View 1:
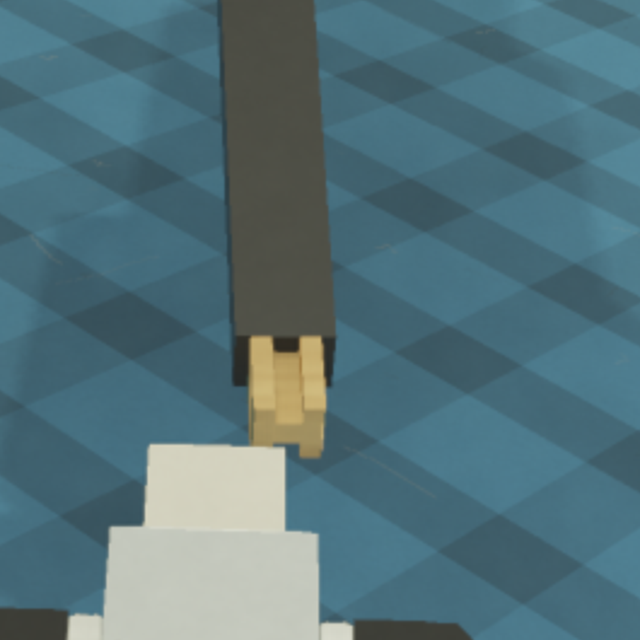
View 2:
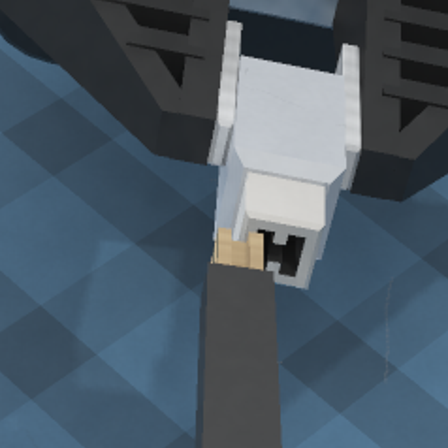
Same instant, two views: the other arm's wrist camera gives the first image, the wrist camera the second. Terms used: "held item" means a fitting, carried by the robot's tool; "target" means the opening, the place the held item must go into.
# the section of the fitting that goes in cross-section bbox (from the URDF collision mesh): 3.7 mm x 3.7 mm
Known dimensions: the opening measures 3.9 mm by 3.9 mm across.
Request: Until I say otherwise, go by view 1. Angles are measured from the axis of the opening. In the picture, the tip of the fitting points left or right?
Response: right
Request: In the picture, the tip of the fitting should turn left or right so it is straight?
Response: left
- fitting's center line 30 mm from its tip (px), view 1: (268, 76)
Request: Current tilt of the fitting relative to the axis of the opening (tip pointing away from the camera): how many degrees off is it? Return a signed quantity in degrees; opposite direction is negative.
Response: 0
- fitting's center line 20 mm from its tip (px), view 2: (237, 404)
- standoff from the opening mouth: 2.5 mm
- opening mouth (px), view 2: (276, 253)
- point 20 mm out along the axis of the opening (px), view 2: (271, 406)
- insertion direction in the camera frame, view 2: [0.02, -0.69, 0.73]
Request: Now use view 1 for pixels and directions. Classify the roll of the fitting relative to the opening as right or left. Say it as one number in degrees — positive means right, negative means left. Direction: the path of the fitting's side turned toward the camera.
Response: 1
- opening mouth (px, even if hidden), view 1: (215, 486)
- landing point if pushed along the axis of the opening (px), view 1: (287, 468)
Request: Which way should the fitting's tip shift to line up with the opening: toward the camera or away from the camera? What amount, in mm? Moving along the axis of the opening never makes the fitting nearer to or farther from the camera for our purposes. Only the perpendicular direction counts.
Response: away, 1.4 mm
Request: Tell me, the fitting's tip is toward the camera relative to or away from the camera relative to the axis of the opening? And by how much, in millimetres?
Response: toward, 1.4 mm
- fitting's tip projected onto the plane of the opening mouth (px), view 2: (237, 231)
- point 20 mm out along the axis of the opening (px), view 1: (224, 228)
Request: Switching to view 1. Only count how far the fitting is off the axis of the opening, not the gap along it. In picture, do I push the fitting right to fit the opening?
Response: No
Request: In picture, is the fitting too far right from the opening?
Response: Yes
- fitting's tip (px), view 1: (287, 433)
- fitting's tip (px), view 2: (236, 248)
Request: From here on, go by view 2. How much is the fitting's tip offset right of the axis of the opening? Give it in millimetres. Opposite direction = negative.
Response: -3.3
